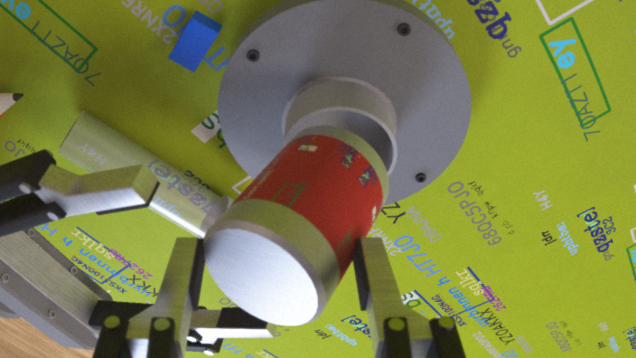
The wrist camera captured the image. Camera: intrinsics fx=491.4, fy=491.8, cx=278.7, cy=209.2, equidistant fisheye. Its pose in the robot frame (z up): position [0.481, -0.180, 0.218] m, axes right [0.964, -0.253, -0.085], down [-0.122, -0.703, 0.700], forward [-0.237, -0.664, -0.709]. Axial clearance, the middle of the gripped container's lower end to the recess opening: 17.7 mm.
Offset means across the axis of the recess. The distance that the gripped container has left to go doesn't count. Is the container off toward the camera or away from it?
toward
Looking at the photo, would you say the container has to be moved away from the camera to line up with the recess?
Yes
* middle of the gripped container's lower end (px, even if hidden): (337, 172)
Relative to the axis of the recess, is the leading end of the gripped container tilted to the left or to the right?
right
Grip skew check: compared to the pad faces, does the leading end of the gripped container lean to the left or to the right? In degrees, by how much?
28 degrees right
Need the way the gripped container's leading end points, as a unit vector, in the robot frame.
[0.37, -0.15, -0.92]
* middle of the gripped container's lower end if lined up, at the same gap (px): (340, 181)
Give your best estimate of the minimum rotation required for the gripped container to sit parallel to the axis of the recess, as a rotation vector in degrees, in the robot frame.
[9, 22, 0]
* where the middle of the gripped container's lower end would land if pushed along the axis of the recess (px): (337, 147)
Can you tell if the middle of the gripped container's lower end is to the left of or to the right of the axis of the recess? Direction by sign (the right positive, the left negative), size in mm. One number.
-1.2
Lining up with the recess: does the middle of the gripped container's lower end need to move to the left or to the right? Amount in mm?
1.2 mm right
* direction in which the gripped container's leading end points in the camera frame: [0.47, -0.58, 0.66]
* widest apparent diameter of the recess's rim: 107 px
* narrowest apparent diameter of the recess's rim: 84 px
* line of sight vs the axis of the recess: 38 degrees
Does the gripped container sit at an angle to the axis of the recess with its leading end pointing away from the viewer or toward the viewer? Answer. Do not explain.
away
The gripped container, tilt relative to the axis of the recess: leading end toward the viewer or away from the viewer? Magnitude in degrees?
5 degrees away
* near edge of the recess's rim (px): (339, 110)
